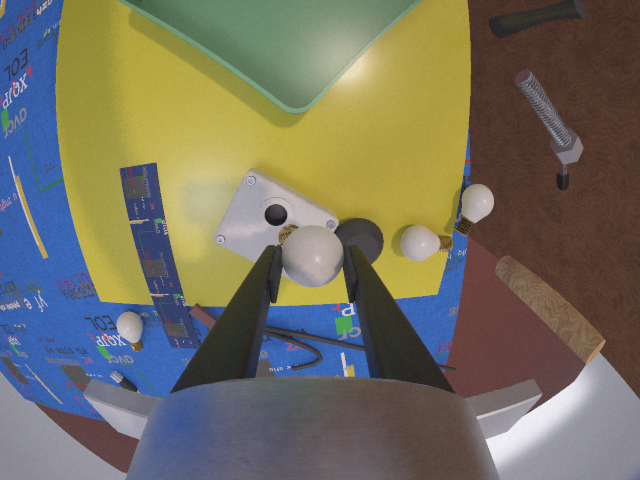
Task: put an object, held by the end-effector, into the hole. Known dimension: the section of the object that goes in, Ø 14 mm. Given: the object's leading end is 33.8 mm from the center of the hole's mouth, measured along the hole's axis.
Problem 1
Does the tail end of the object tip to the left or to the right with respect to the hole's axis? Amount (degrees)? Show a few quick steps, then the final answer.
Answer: Leading end at [289, 235]
30 mm back along its center line: [311, 255]
If it were straight, that would be at [290, 262]
The difference has a component of 21.3 px to the right
At about 2.21 px/mm, that's 21.3 / 2.21 = 9.6 mm
Its tail end leans asin(9.6 / 30) = 19° that way, so its leading end points to the left
Answer: Right, 19°

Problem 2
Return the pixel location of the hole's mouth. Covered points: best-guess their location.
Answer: [275, 215]

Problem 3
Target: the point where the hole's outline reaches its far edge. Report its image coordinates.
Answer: [275, 226]

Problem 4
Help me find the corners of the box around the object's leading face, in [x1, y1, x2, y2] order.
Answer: [278, 224, 300, 247]

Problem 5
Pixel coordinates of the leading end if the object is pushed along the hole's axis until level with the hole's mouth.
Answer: [289, 215]
